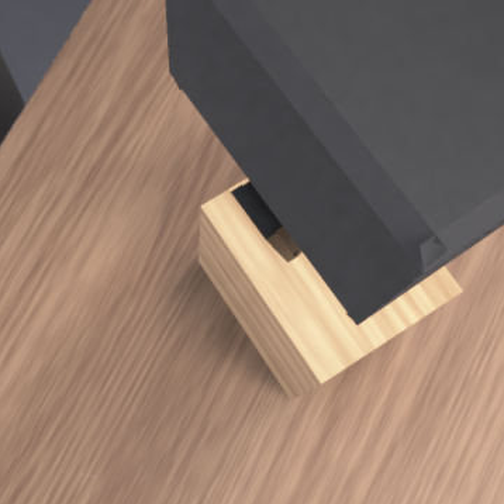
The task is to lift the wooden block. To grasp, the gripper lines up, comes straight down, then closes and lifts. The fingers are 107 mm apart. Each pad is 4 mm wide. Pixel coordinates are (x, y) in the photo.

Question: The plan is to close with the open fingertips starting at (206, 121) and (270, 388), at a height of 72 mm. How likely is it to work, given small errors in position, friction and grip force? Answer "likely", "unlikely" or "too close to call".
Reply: unlikely
